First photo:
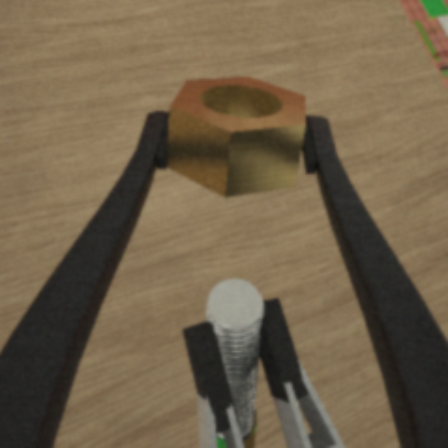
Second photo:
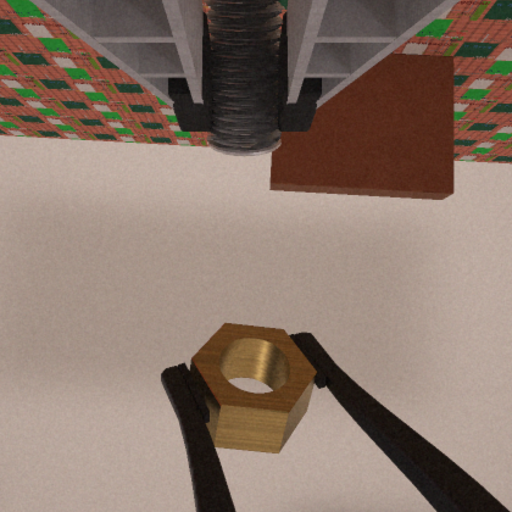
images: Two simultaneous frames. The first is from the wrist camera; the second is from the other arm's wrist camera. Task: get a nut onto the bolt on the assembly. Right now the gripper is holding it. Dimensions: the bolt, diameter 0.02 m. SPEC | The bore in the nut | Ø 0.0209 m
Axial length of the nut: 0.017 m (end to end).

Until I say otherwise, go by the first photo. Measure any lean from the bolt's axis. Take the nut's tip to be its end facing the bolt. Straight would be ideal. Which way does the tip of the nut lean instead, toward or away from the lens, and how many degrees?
Toward the lens, 11°
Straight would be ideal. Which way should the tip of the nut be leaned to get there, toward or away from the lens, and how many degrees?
Away from the lens, 11°
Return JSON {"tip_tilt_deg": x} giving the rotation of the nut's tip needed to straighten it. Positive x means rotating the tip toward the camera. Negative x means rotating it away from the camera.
{"tip_tilt_deg": -11}
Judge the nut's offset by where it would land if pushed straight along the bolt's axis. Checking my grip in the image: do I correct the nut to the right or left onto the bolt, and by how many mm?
Right, 1 mm
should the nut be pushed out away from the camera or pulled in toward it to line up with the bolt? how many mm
pushed out away from the camera, 5 mm
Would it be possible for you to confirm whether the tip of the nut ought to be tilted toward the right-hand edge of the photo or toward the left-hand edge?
It ought to be tilted toward the right-hand edge.
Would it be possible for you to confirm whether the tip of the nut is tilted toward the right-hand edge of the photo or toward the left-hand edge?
It is tilted toward the left-hand edge.
